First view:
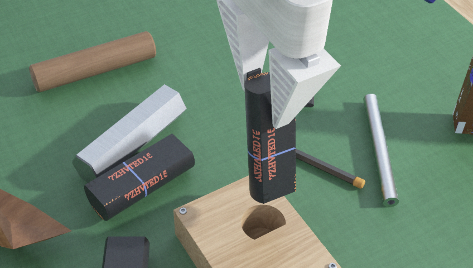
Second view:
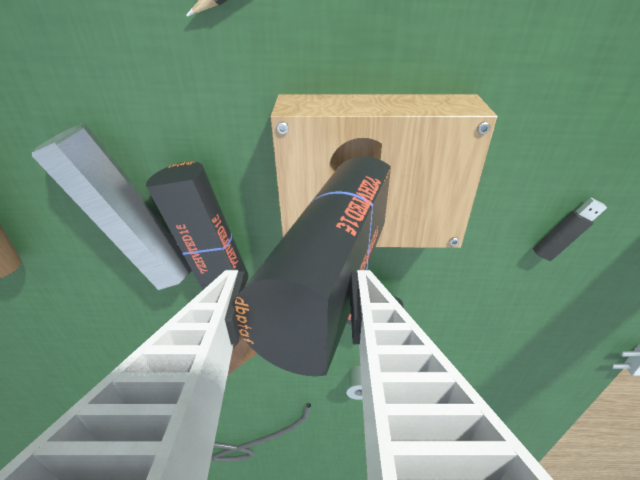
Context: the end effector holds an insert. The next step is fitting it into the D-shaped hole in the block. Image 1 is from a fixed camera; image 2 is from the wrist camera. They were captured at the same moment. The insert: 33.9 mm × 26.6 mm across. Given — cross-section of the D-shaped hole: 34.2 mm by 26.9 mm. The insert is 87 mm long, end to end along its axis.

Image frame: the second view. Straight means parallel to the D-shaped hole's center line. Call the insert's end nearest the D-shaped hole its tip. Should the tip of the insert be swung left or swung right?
It should be swung left.
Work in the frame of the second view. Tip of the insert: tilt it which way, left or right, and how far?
16° to the left
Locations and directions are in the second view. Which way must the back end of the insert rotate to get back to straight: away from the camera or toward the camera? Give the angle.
Away from the camera, 8°
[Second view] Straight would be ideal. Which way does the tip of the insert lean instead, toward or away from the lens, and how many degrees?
Away from the lens, 8°
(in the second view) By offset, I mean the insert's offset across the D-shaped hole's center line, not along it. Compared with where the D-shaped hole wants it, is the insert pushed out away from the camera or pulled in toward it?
Pulled in
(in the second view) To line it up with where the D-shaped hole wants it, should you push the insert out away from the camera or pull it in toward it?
Push out
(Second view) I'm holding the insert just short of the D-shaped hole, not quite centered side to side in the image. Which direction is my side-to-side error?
Rightward.
